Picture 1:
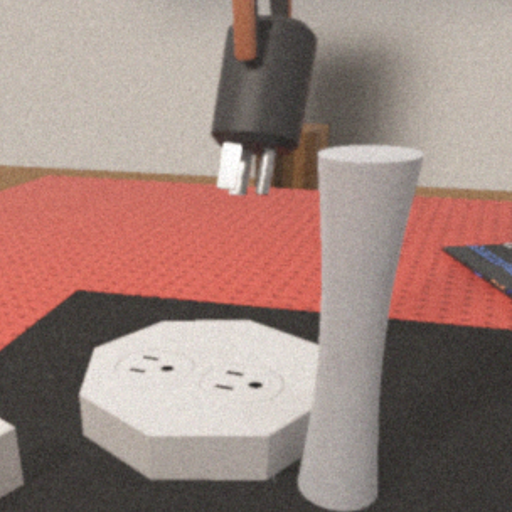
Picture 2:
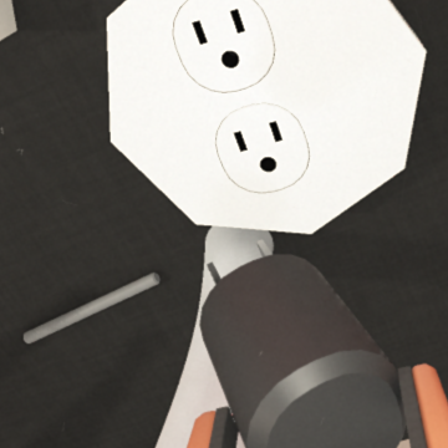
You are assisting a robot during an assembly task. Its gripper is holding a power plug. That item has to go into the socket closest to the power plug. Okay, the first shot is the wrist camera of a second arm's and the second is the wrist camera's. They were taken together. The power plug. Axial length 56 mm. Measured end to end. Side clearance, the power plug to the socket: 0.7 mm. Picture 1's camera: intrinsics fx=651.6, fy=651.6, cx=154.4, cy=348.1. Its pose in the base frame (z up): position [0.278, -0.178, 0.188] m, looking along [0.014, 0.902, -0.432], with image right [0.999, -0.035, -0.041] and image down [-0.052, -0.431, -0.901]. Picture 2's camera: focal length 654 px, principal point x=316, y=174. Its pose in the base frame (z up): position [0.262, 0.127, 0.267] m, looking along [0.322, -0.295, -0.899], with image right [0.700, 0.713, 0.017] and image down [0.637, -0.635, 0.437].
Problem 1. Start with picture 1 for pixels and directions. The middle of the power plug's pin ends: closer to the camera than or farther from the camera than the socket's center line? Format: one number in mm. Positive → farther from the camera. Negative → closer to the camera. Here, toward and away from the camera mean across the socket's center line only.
-0.1

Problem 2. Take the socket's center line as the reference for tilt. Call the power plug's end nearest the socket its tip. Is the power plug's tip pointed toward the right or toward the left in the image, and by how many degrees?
Toward the left, 9°

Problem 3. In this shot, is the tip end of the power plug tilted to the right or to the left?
It's tilted to the left.

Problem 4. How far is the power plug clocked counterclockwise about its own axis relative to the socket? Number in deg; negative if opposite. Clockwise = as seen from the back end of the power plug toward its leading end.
-1

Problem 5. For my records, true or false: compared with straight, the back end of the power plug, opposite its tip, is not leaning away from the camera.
False

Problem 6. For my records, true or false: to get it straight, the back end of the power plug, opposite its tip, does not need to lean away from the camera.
True
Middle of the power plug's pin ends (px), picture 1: x=245, y=193
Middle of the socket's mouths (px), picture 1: x=241, y=382
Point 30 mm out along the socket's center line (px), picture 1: x=242, y=314
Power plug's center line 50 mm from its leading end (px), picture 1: x=270, y=47
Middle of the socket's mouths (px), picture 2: x=262, y=149
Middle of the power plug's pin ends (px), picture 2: x=245, y=278
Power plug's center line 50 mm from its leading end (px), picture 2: x=324, y=415
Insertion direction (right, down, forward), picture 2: [-0.02, -0.44, 0.90]
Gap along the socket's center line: 76.4 mm
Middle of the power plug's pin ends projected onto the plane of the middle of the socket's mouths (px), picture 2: x=262, y=150
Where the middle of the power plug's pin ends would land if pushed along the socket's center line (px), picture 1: x=242, y=382
